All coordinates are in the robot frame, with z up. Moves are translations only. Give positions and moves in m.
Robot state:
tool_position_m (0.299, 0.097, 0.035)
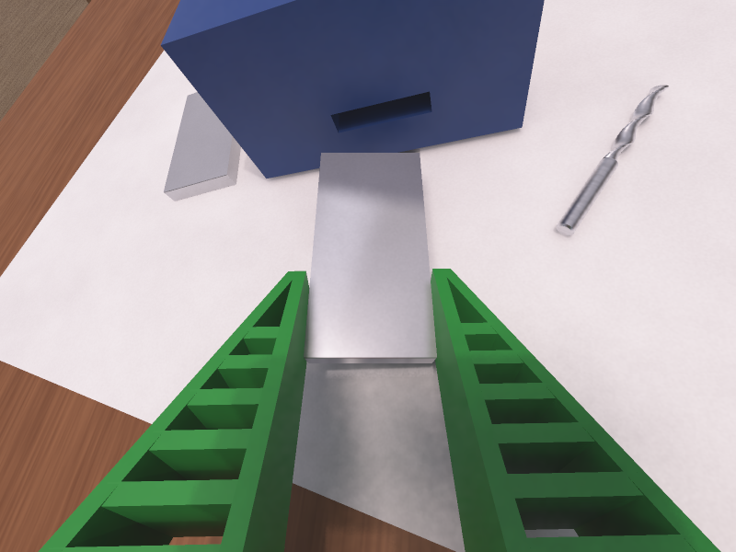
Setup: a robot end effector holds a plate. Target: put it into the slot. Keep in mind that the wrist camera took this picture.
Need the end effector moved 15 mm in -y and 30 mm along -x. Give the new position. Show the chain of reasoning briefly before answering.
Now at (0.299, 0.097, 0.035)
Move by (-0.030, -0.015, 0.000)
x: 0.299 - 0.030 = 0.269
y: 0.097 - 0.015 = 0.082
z: 0.035 + 0.000 = 0.035
Answer: (0.269, 0.082, 0.035)
